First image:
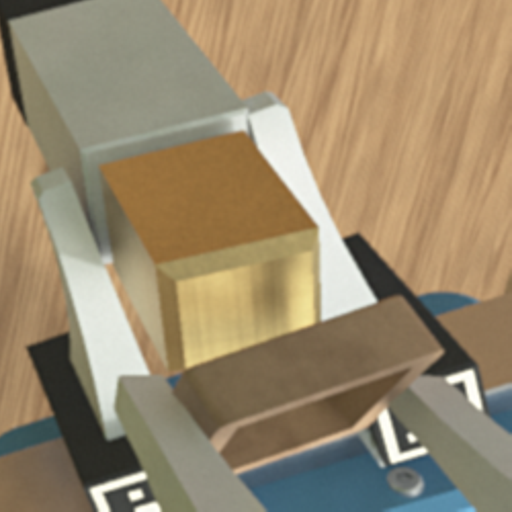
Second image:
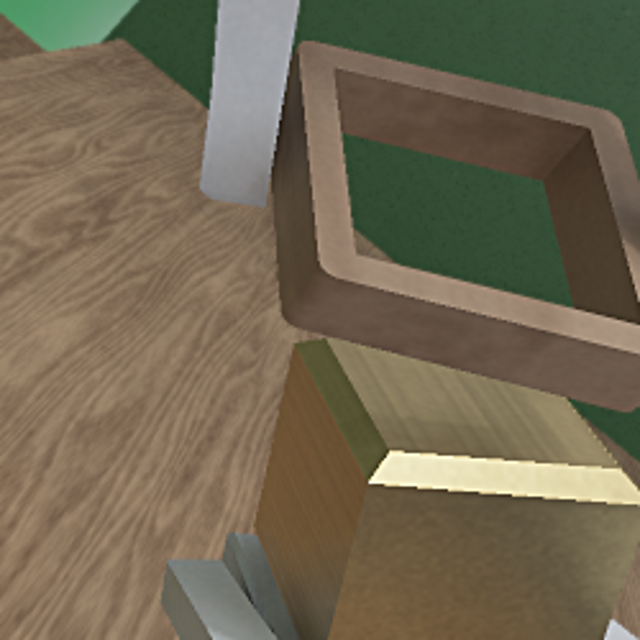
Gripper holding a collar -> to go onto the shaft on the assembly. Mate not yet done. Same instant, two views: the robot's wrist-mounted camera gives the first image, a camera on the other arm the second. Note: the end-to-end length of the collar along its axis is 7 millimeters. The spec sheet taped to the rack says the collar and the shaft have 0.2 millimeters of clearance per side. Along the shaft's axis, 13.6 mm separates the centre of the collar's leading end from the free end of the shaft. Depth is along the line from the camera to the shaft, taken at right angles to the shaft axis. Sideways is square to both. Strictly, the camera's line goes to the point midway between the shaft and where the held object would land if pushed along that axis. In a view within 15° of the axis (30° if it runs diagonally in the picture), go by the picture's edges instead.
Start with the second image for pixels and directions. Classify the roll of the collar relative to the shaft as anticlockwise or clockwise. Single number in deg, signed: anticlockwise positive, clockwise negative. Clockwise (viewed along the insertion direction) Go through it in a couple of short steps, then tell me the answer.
Across its leading end, its midline runs from [271, 200] to [601, 282]
Matched to the shaft, that would run from [272, 212] to [597, 270]
So it's rolled about 6° clockwise
So: -6
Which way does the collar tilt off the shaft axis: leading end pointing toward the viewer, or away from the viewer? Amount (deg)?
away, 17 deg
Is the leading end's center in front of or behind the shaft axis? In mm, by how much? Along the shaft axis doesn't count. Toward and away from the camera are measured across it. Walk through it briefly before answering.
The second image: leading end at [434, 241], shaft at [462, 398]
The first image: leading end at [263, 373], shaft at [246, 312]
Let g be the gap along the axis, d the offset away from the second image's camera, and s the offset to the right in the second image
s ≈ -5.2 mm
In the second image it looks 12.8 mm out along the axis: 0.87 g + 0.5 d + 0.01 s = 12.8
In the first image it looks 7.4 mm out along the axis: 0.78 g - 0.45 d + 0.44 s = 7.4
Solving: g = 13.6 mm, d = 2.0 mm
So: behind, 2.0 mm
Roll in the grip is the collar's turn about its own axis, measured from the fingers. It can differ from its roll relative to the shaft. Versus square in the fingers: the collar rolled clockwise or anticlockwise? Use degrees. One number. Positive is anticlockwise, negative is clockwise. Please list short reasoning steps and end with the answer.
Across its leading end, its midline runs from [271, 200] to [601, 282]
Square in the fingers, that would run from [271, 184] to [604, 301]
So it's rolled about 9° anticlockwise
So: 9
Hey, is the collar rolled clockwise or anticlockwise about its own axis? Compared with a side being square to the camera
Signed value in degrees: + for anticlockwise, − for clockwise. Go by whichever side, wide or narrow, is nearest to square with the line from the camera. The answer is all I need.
31
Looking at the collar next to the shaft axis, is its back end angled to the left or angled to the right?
right
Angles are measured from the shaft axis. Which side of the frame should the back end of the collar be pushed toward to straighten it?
Left
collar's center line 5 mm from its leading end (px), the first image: [286, 409]
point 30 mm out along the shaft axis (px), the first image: [362, 495]
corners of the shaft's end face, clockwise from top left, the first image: [176, 281], [312, 251], [314, 341], [186, 369]
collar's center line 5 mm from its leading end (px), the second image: [463, 205]
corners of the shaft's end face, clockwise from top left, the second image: [325, 338], [527, 351], [620, 469], [390, 451]
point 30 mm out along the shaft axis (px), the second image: [549, 91]
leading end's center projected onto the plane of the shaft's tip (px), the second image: [400, 370]
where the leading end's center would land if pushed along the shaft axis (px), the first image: [217, 298]
